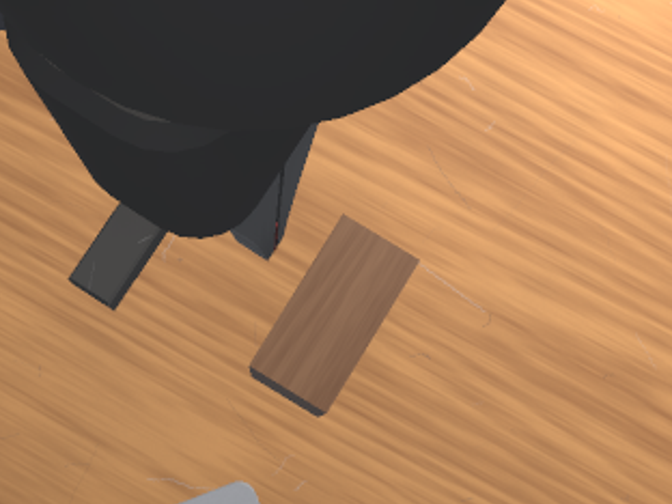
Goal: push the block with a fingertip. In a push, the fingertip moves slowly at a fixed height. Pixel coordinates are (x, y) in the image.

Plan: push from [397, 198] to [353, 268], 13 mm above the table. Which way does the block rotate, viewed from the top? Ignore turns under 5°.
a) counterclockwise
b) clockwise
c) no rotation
c
